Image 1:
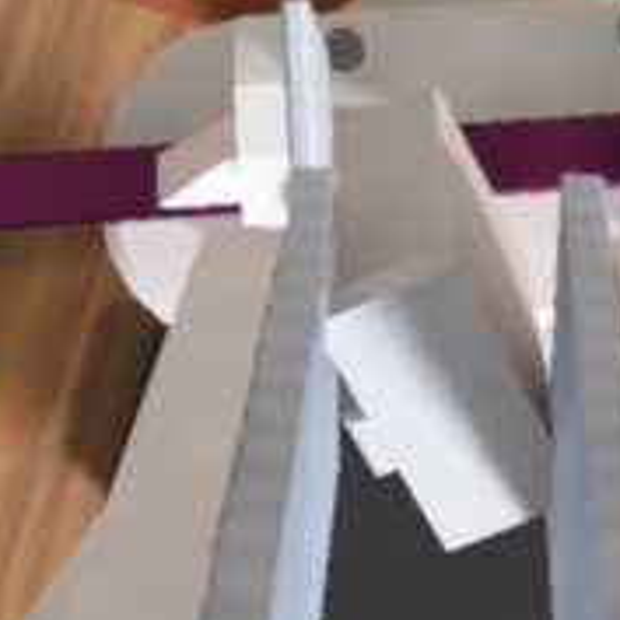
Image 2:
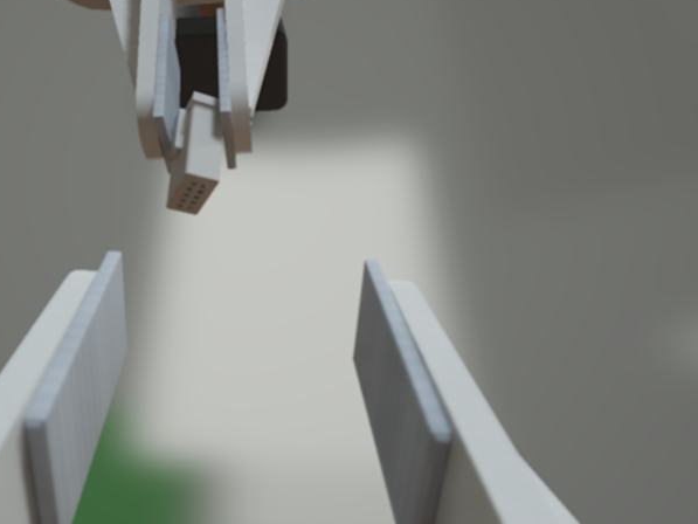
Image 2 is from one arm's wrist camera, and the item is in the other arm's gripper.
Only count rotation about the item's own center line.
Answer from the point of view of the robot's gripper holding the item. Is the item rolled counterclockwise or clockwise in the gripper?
counterclockwise

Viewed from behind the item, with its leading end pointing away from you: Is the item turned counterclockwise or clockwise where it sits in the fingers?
counterclockwise

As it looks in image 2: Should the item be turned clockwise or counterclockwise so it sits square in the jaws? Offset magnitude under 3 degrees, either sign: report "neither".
counterclockwise
